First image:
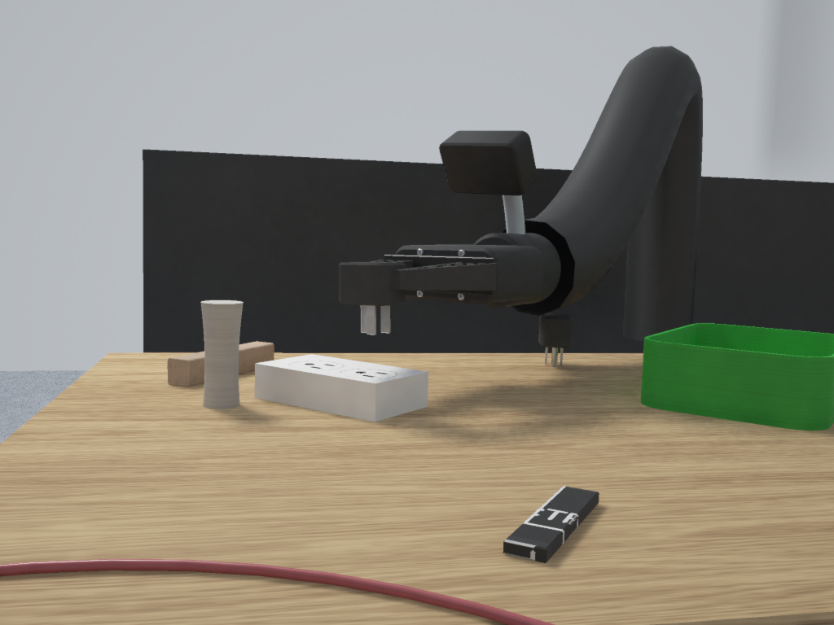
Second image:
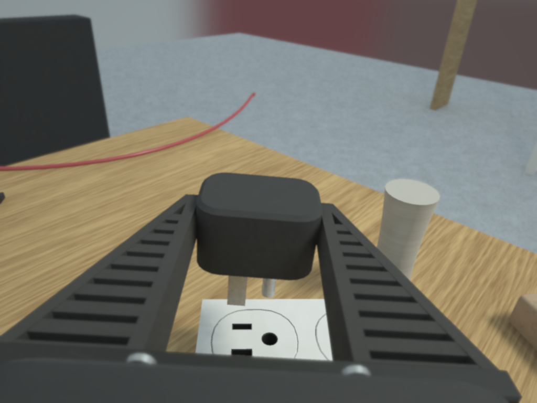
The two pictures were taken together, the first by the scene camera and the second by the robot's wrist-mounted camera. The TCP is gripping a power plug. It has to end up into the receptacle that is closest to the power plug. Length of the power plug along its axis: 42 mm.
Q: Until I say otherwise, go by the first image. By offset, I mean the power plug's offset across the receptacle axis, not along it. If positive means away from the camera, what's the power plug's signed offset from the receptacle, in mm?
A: -1 mm

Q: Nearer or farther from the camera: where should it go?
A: farther

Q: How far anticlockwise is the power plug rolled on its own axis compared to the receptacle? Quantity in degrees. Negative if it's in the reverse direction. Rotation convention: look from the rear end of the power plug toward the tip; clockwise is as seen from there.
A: -4

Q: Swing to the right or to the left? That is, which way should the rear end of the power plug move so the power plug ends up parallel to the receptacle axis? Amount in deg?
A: right, 2°

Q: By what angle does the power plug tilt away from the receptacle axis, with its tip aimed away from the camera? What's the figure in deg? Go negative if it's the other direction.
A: -2
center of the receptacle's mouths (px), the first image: [368, 373]
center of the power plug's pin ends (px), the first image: [372, 333]
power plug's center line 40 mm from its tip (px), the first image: [371, 266]
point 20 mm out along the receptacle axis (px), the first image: [369, 340]
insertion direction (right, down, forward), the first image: [-0.03, 0.99, 0.10]
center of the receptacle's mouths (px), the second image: [254, 338]
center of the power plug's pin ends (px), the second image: [251, 292]
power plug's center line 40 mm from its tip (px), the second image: [260, 198]
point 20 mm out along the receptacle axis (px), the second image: [256, 302]
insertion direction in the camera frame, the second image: [-0.05, 0.86, 0.51]
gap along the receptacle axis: 25 mm
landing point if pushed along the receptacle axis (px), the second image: [250, 339]
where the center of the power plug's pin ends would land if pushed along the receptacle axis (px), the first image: [371, 373]

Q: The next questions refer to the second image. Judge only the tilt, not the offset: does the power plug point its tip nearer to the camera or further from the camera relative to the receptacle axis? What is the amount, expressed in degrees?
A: 0°
